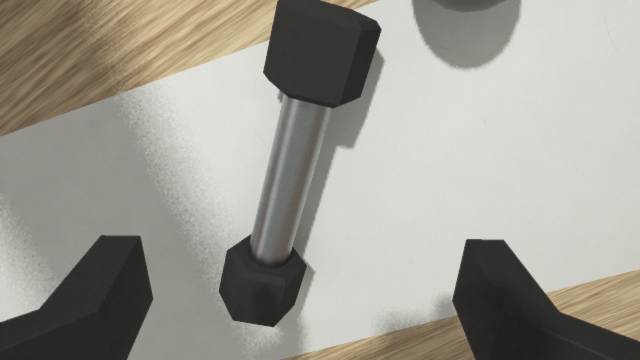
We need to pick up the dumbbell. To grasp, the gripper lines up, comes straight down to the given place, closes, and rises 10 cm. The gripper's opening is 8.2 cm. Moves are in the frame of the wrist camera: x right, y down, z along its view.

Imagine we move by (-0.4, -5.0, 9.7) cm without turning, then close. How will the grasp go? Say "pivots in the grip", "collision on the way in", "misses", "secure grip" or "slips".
slips

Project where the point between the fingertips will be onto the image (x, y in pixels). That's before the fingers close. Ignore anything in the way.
(302, 126)
